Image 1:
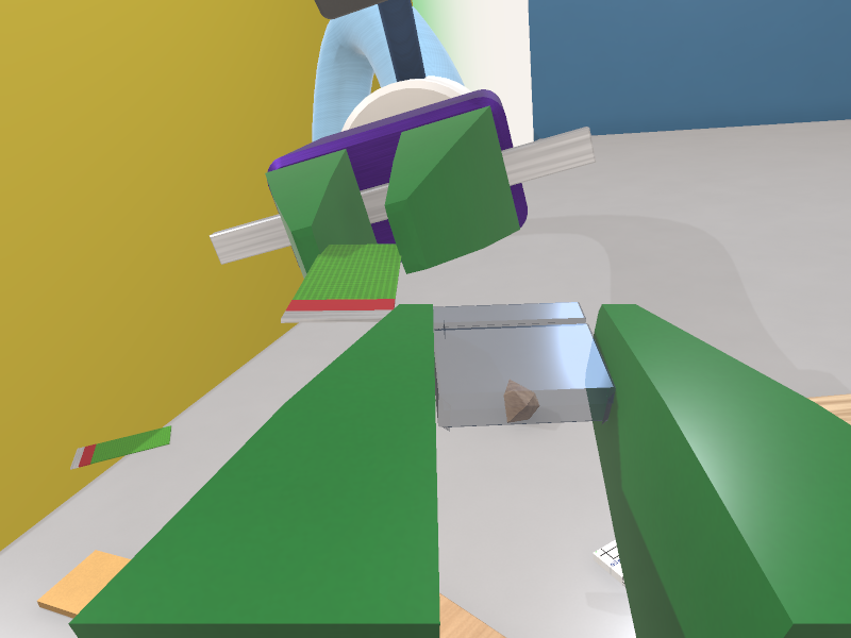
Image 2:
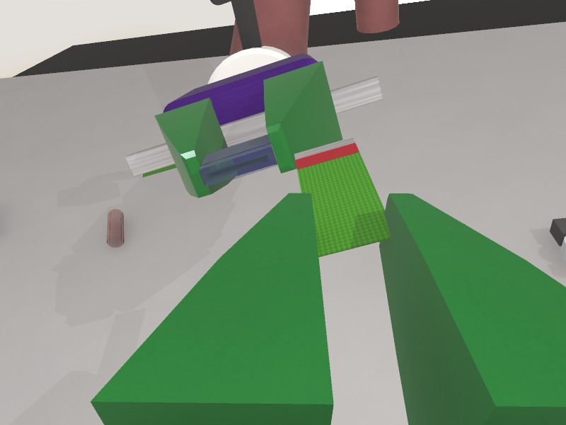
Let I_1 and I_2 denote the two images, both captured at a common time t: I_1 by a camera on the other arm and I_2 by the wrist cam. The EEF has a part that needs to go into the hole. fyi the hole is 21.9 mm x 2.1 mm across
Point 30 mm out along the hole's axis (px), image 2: [232, 197]
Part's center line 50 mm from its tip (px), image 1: [363, 246]
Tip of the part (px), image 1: [336, 320]
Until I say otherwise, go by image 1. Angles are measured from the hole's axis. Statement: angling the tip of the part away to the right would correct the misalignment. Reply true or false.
true
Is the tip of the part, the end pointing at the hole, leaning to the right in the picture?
No
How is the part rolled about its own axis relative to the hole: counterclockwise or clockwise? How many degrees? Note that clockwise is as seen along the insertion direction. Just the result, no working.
0°
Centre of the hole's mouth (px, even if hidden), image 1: [503, 318]
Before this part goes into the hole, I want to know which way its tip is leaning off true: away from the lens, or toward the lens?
Toward the lens
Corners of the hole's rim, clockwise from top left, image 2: [207, 174], [266, 155], [268, 161], [209, 180]
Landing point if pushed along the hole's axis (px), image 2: [322, 144]
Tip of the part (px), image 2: [323, 146]
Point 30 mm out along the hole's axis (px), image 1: [482, 236]
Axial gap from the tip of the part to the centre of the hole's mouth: 3 mm
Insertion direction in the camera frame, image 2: [-0.05, -0.37, 0.93]
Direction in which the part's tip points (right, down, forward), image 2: [-0.07, -0.60, 0.79]
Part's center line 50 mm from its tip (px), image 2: [353, 245]
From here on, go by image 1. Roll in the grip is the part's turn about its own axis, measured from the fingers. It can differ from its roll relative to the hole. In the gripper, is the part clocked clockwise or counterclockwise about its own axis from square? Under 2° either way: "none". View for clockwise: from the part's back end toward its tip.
Counterclockwise
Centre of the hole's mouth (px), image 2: [238, 167]
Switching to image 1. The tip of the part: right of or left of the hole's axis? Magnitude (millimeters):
Left, 30 mm
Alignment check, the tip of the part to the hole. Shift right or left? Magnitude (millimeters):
Right, 30 mm
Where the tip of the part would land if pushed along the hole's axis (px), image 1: [335, 330]
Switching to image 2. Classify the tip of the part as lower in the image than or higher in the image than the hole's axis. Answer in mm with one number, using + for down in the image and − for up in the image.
-8
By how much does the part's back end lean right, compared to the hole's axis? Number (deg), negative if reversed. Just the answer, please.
1
